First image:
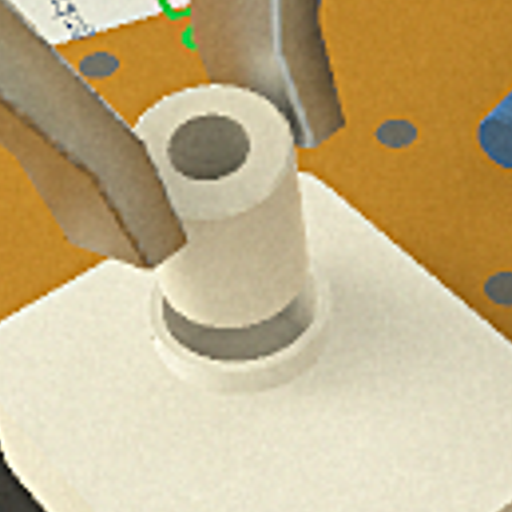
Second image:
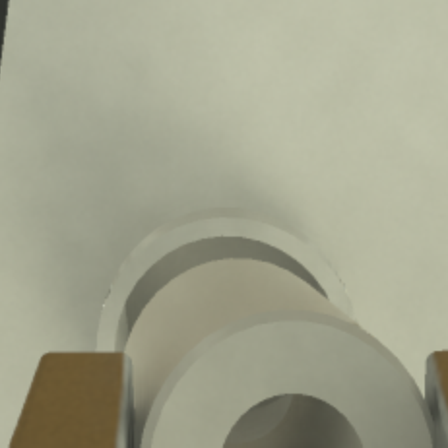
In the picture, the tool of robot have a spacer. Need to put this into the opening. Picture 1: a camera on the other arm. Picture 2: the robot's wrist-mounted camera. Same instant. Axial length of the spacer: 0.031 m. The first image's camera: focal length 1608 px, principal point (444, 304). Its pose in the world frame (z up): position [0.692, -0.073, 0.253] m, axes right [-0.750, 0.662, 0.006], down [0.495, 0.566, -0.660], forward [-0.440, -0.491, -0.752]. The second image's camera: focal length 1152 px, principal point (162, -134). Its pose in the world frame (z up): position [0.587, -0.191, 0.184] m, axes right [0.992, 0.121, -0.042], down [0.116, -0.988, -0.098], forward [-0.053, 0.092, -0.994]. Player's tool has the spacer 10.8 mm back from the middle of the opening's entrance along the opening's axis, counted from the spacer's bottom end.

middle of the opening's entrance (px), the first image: (240, 300)
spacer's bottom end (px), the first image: (233, 262)
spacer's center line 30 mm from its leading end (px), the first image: (210, 152)
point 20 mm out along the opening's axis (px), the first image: (229, 220)
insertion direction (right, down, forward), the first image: [-0.01, 0.66, 0.75]
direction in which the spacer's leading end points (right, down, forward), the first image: [0.01, 0.53, 0.84]
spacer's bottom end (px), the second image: (237, 381)
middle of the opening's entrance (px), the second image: (228, 353)
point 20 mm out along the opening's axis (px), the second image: (231, 417)
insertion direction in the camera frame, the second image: [0.04, 0.10, 0.99]
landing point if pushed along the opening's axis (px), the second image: (235, 349)
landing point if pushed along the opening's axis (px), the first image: (238, 305)

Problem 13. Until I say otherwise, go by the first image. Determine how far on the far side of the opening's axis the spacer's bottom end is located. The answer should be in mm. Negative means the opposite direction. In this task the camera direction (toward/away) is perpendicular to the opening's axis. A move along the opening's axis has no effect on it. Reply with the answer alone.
-0.9

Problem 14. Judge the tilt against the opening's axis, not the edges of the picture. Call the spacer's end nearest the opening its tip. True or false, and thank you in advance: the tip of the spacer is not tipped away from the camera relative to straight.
False

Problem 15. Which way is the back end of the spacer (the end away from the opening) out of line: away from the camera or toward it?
Toward it

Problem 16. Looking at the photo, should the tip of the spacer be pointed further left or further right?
It should be pointed further left.

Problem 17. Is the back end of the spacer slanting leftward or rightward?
It slants leftward.

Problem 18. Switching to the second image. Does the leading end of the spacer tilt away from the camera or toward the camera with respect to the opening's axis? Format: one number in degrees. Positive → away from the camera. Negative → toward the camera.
5
